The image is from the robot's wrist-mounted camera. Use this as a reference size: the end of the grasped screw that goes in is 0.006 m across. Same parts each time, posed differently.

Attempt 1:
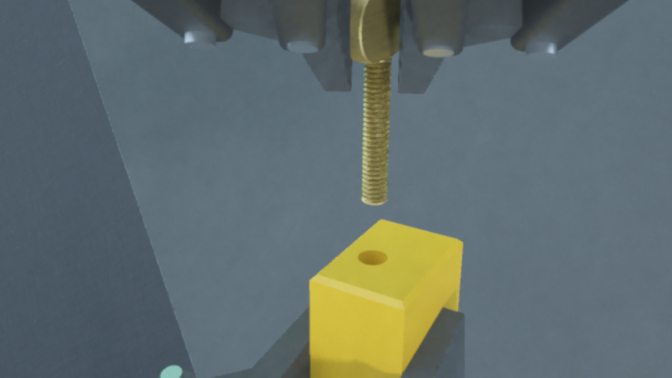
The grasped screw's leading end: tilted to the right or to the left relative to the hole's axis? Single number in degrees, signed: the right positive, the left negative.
0
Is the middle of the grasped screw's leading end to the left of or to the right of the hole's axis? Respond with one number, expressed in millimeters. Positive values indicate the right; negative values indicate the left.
0.0
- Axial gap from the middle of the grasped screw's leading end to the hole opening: 14.6 mm

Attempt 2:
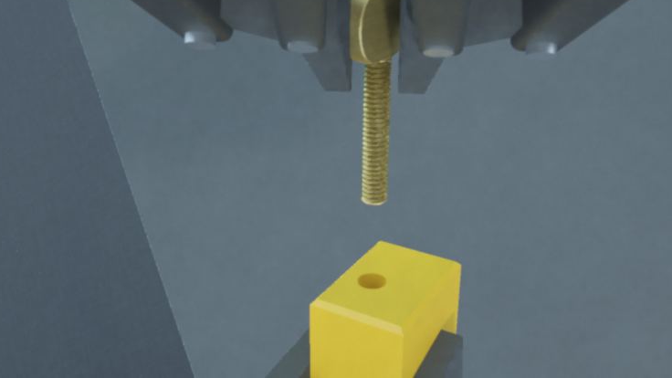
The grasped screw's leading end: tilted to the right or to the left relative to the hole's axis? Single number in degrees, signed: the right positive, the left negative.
0
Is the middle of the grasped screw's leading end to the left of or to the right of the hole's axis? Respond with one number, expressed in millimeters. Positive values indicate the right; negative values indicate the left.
0.0
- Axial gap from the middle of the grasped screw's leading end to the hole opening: 21.1 mm

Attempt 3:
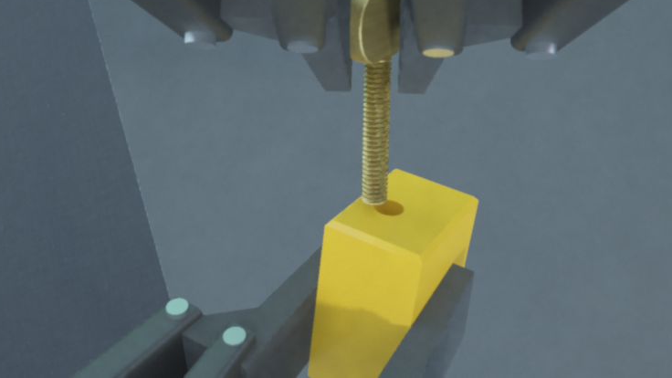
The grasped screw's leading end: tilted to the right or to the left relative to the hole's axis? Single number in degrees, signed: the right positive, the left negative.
6
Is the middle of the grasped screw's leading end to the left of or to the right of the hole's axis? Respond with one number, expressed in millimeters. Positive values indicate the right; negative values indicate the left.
-3.6
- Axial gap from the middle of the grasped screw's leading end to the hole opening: 1.8 mm

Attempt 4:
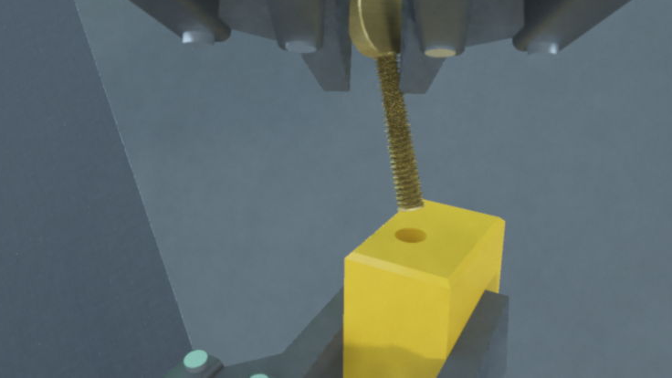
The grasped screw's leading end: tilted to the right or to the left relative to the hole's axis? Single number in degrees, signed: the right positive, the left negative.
12
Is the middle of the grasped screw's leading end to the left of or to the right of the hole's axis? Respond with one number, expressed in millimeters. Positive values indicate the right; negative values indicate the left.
-0.2
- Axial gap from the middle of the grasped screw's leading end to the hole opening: 6.9 mm

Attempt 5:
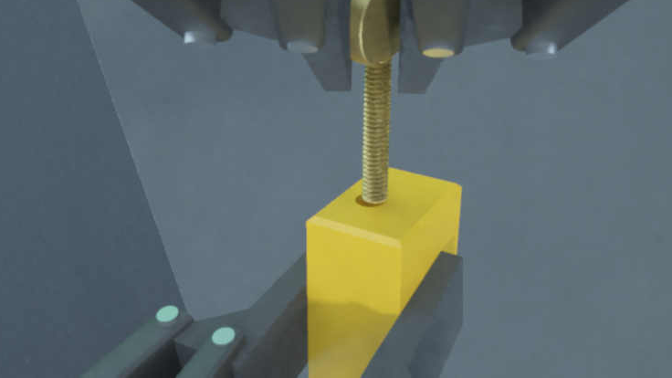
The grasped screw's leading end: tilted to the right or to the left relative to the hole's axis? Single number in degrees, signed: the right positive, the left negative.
0
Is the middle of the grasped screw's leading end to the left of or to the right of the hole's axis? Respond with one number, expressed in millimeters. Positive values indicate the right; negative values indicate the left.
1.0
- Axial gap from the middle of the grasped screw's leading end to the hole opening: 1.3 mm
